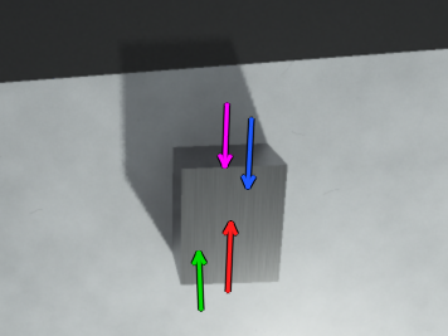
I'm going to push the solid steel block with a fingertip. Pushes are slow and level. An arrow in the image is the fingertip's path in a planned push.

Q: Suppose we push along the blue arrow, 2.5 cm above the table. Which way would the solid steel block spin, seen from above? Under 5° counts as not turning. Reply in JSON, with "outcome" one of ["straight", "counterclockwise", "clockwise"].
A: {"outcome": "clockwise"}
